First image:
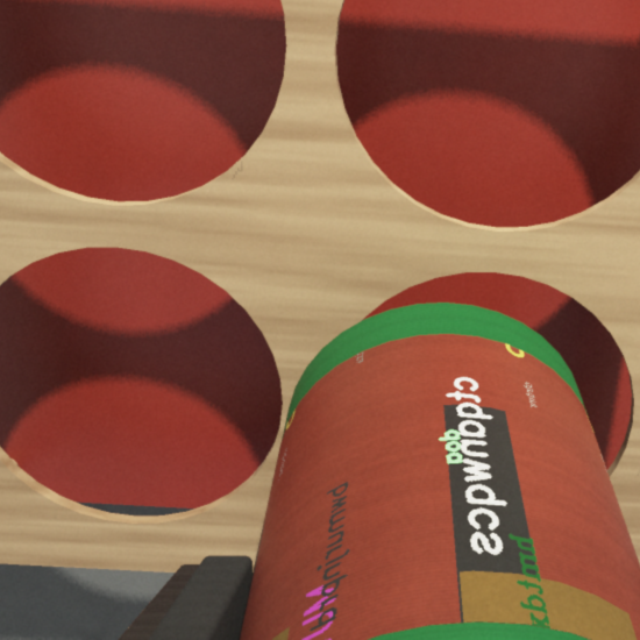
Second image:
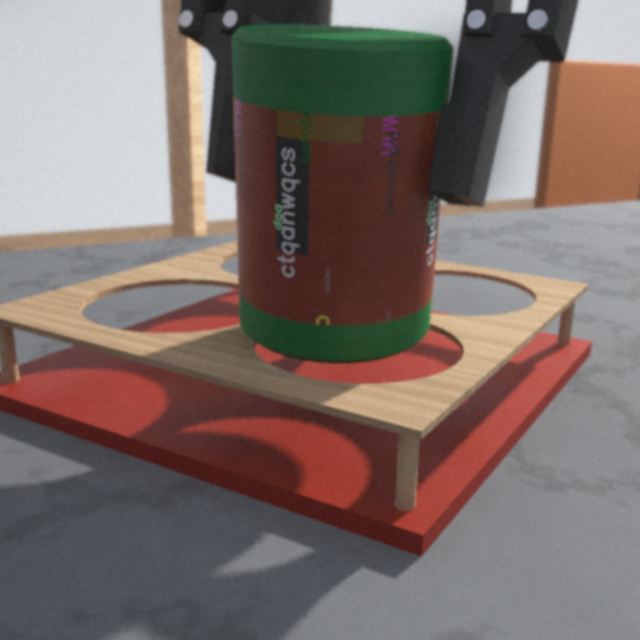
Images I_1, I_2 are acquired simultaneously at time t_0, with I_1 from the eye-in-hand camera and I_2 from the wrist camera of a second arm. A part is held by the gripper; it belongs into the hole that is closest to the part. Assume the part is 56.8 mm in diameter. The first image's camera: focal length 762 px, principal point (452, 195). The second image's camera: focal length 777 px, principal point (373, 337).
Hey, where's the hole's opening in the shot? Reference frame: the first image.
(479, 414)
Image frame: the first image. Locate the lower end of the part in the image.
(436, 424)
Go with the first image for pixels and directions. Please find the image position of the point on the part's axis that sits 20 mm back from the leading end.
(440, 501)
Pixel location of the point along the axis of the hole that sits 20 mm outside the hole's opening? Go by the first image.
(484, 480)
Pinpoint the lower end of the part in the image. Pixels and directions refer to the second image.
(335, 324)
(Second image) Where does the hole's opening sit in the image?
(359, 343)
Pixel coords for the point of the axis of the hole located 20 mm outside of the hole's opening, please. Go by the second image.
(361, 278)
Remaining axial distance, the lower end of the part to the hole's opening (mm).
4 mm
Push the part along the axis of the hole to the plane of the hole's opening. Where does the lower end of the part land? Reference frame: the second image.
(334, 337)
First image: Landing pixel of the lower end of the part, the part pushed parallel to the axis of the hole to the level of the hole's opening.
(436, 411)
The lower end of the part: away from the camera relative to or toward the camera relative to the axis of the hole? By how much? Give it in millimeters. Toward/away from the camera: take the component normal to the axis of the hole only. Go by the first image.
1 mm toward
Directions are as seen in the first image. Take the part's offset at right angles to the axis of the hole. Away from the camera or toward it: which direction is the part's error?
Toward the camera.
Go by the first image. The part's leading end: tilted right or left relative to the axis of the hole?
Left
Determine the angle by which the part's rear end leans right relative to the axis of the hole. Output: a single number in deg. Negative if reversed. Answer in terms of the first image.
+3
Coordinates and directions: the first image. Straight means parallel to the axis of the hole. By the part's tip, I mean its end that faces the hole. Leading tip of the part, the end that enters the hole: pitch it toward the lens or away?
Away
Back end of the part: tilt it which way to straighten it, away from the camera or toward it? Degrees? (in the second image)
Away from the camera, 6°
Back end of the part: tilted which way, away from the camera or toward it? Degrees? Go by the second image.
Toward the camera, 6°
